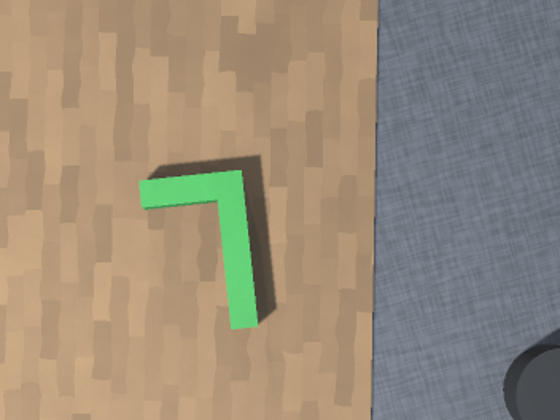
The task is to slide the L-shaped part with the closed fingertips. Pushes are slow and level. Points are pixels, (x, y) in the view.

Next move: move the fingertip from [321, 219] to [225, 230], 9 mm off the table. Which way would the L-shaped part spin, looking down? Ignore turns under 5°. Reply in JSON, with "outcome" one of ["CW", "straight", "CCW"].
{"outcome": "straight"}
